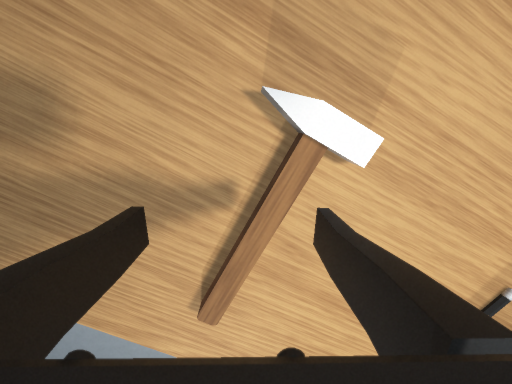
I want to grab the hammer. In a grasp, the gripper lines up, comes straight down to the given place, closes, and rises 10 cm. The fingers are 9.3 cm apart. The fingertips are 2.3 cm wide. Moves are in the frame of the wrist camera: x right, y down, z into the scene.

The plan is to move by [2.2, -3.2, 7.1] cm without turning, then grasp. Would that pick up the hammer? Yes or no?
Yes

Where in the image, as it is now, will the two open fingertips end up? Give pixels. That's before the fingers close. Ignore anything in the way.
[213, 177] and [317, 178]

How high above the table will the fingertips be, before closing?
0.7 cm

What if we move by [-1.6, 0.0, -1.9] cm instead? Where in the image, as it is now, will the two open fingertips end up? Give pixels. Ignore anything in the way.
[91, 232] and [293, 233]

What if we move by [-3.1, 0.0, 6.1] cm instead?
[146, 214] and [258, 215]
